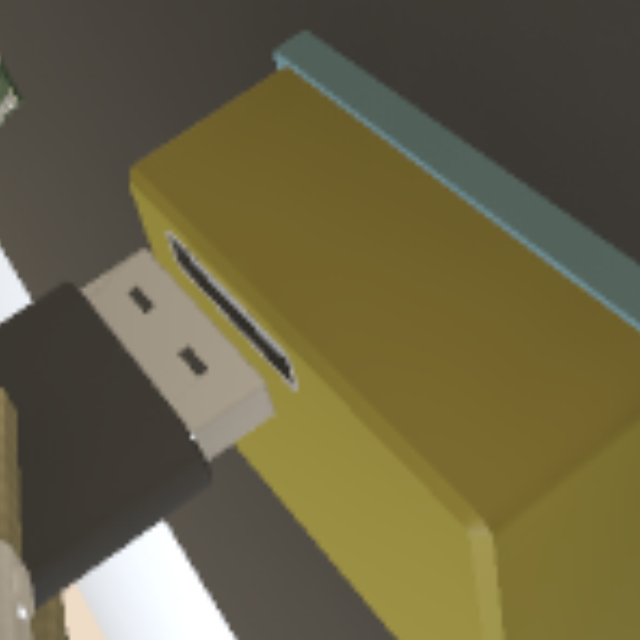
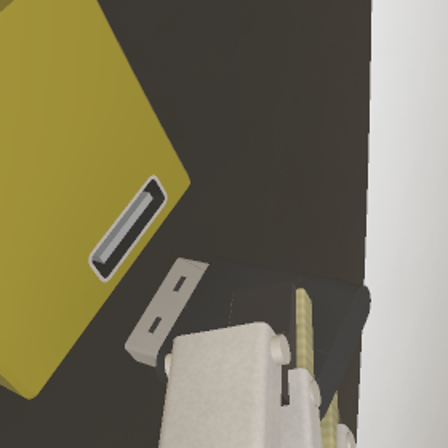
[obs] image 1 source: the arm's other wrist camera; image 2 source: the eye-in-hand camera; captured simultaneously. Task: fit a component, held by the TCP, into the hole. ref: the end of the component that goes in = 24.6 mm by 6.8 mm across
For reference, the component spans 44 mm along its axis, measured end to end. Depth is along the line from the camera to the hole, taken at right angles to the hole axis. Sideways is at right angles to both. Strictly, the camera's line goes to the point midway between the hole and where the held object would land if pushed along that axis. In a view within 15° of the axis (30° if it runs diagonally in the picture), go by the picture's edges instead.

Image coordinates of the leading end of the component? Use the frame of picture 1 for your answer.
(206, 325)
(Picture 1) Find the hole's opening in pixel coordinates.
(228, 306)
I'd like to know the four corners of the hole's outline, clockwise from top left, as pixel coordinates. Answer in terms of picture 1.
(167, 231), (286, 355), (295, 388), (178, 263)
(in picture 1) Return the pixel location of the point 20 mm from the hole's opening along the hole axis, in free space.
(101, 394)
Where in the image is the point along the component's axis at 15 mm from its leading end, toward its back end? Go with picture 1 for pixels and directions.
(98, 399)
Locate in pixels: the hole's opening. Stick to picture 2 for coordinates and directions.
(129, 227)
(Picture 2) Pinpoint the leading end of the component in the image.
(158, 308)
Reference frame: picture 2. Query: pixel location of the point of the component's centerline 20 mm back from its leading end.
(233, 328)
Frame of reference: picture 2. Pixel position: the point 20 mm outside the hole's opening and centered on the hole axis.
(201, 243)
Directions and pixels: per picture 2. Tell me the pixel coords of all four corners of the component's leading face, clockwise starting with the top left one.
(178, 255), (191, 273), (137, 362), (122, 346)
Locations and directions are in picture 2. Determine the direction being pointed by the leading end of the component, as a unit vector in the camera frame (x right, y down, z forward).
[-0.86, -0.01, 0.52]
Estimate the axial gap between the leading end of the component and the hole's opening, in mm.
7.5 mm
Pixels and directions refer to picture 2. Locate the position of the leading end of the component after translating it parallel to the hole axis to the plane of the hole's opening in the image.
(133, 300)
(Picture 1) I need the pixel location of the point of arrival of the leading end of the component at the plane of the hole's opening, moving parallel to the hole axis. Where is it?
(258, 289)
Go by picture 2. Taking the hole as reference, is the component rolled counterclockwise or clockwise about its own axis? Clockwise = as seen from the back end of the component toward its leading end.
Counterclockwise
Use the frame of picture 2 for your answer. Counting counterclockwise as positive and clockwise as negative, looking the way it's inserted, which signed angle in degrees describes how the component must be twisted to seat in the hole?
-3°
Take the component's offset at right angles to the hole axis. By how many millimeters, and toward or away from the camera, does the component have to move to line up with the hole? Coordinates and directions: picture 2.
7.1 mm toward the camera.
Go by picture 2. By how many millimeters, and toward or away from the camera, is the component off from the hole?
7.1 mm away from the camera.
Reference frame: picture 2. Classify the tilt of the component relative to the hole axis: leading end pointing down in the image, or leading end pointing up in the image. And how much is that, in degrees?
Down, 1 deg
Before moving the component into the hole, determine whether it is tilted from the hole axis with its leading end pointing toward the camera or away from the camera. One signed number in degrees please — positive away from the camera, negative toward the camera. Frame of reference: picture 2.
0
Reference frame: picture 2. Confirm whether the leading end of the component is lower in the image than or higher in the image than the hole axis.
Lower
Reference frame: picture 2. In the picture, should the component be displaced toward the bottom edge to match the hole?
No
